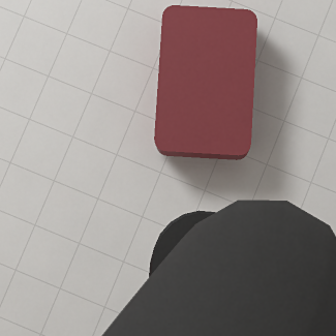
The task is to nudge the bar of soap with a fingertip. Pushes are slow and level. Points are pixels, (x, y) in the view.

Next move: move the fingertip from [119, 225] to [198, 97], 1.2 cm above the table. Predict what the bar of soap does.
It slides along with almost no turn.
